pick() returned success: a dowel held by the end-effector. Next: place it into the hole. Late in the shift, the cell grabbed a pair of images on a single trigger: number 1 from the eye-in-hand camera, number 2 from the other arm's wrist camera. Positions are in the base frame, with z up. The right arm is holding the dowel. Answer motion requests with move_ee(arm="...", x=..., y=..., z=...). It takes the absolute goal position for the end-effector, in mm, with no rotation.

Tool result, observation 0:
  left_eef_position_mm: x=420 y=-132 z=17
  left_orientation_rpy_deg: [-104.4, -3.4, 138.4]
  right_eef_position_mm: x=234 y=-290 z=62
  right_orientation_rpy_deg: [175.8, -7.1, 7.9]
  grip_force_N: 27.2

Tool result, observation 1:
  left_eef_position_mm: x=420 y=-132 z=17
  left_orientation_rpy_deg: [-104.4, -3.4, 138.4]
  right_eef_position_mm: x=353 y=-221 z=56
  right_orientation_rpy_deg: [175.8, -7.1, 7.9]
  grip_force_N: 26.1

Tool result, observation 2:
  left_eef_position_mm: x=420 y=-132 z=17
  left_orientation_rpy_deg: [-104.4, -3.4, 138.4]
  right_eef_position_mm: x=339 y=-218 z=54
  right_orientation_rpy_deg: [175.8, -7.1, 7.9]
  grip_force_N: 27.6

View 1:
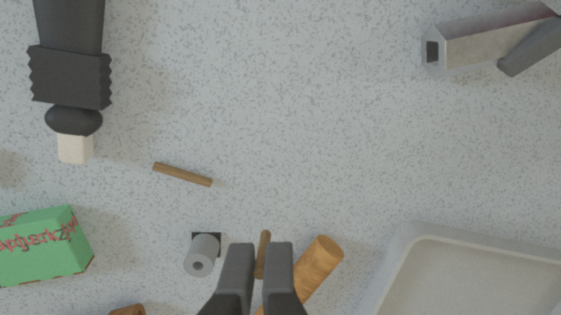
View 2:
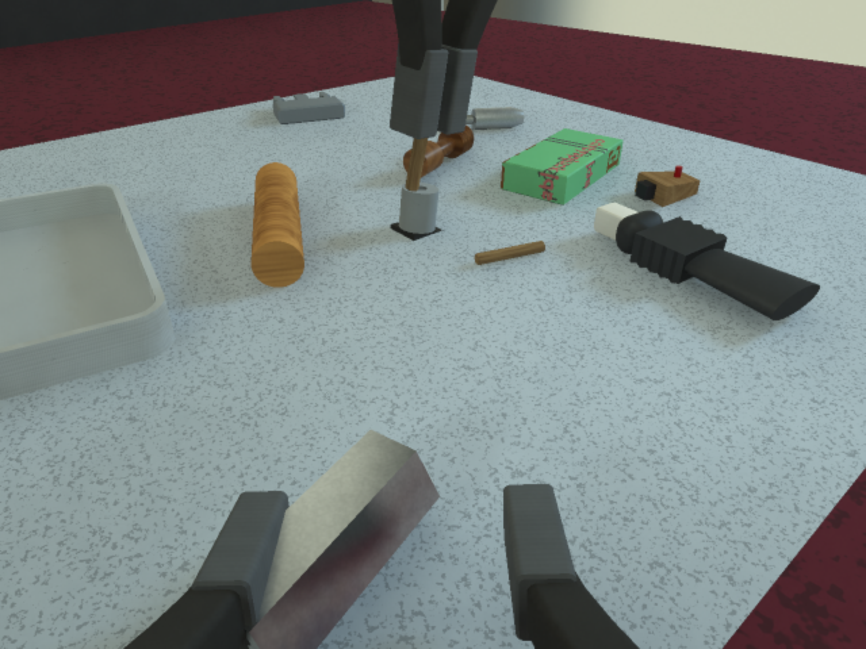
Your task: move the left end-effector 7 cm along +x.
move_ee(arm="left", x=490, y=-132, z=17)
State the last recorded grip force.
27.6 N
